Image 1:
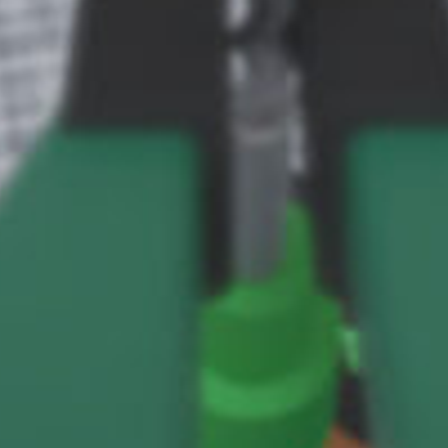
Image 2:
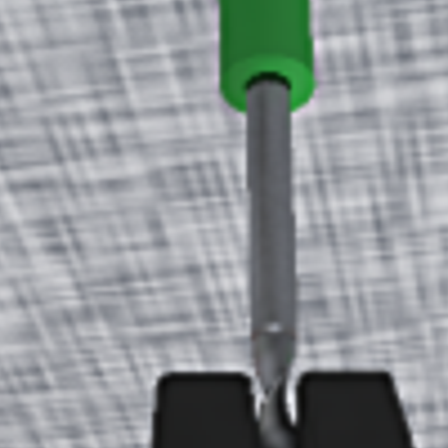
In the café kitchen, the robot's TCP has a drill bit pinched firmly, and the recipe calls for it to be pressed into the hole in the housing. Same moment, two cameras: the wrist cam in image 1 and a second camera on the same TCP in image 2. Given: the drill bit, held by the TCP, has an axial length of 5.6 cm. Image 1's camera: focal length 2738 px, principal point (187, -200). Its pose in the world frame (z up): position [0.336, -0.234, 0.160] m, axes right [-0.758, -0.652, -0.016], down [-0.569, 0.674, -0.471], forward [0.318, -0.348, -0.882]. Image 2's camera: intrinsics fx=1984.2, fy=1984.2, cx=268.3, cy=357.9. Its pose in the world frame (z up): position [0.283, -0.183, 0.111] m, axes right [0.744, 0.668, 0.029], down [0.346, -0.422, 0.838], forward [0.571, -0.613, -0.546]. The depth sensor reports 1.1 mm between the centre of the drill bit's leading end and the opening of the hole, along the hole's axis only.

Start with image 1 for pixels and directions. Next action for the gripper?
Shift the drill bit 0.5 mm farther from the camera. Then guide it straight in.
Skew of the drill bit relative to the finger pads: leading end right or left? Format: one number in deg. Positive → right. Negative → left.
-1
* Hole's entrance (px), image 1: (252, 252)
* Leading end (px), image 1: (252, 254)
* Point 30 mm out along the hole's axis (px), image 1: (254, 60)
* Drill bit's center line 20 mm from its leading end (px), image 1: (257, 141)
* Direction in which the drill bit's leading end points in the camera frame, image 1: [0.01, 0.45, 0.89]
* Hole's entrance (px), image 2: (267, 87)
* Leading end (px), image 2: (268, 93)
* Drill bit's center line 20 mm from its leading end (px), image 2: (273, 285)
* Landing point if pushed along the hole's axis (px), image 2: (267, 83)
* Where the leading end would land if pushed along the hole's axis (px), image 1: (252, 260)
